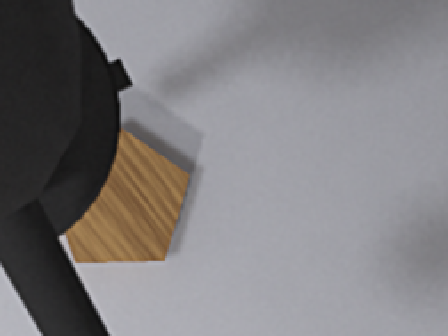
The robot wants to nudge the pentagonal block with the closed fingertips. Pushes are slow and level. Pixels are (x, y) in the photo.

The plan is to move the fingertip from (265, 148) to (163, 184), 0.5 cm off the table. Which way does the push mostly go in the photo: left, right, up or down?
left

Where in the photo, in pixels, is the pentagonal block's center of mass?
(118, 200)

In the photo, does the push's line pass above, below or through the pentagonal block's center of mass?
Through it

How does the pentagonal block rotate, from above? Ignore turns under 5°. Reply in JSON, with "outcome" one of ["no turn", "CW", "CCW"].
{"outcome": "no turn"}
